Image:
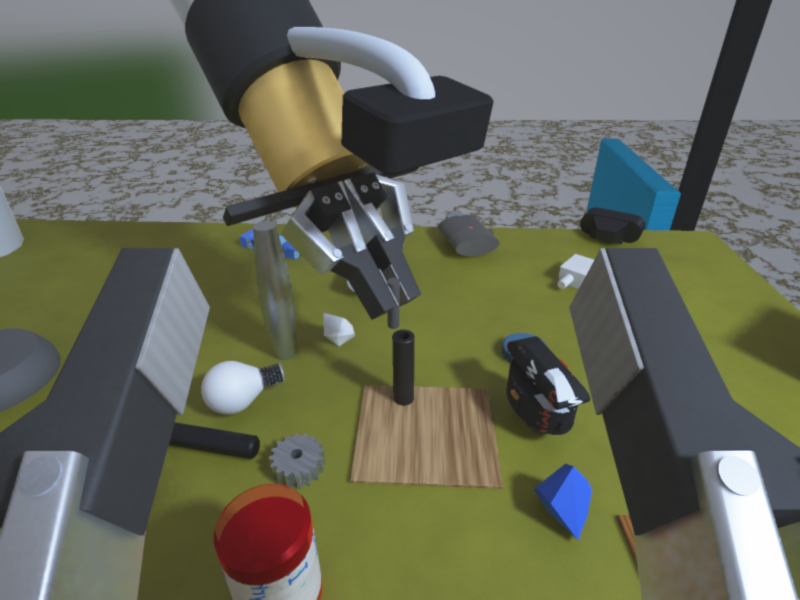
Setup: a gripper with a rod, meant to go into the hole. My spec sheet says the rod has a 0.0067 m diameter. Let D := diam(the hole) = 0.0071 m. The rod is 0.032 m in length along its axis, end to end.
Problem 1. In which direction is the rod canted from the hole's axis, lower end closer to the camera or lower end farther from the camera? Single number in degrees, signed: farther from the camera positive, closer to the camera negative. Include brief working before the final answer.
Lower end at [393, 325]
30 mm back along its center line: [393, 283]
If it were straight, that would be at [392, 280]
The difference has a component of 2.7 px closer to the camera
At about 0.94 px/mm, that's 2.7 / 0.94 = 2.9 mm
Its back end leans asin(2.9 / 30) = 6° that way, so its lower end points farther from the camera
Final answer: 6

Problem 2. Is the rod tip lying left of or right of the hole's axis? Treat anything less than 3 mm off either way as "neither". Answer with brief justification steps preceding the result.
Lower end at [393, 325], hole at [403, 335]
Gap along the axis ≈ 2.3 mm
Pushed straight in, it lands at [393, 328]
Its miss has a component of 9.8 px left
Scale that way ≈ 1.73 px/mm
Offset = 9.8 / 1.73 = 5.7 mm
Final answer: Left

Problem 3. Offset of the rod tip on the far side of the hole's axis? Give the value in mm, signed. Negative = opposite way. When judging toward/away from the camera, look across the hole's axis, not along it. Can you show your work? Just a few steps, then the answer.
Lower end at [393, 325], hole at [403, 335]
Gap along the axis ≈ 2.3 mm
Pushed straight in, it lands at [393, 328]
Its miss has a component of 7.3 px farther from the camera
Scale that way ≈ 1.04 px/mm
Offset = 7.3 / 1.04 = 7.0 mm
Final answer: 7.0

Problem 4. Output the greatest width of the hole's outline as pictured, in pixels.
12

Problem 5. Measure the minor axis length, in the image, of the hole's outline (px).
7

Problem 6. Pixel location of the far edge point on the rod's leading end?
[393, 321]

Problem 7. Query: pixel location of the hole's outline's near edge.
[403, 339]

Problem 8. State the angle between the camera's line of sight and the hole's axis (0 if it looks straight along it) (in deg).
53

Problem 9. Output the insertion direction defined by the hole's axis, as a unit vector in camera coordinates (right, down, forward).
[0.02, 0.85, 0.53]

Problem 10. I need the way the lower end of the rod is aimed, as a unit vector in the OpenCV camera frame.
[0.00, 0.79, 0.61]

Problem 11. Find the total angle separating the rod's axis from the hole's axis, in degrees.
6
